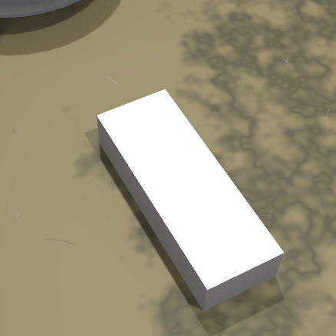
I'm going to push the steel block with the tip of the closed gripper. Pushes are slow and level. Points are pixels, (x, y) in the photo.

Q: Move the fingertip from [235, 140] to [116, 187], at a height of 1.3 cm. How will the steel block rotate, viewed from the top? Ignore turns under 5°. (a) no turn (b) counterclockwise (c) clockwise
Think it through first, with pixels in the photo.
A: In the photo, it goes mostly left.
The center of mass is at [182, 192].
The push's line passes above the center of mass.
Pushing left, above the center of mass, turns it counterclockwise.
Answer: b
